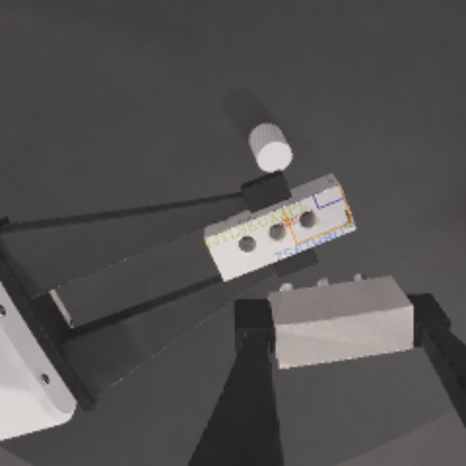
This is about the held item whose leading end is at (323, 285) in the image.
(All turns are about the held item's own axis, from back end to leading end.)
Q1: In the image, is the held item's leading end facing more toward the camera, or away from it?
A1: Away
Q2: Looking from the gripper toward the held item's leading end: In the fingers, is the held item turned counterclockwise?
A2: Yes
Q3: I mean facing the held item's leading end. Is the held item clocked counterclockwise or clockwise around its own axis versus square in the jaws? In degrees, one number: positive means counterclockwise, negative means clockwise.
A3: -6.9
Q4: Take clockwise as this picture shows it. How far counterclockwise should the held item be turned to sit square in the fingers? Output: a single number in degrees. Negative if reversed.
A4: -6.9
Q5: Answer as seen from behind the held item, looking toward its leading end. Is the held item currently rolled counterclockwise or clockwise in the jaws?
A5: Counterclockwise
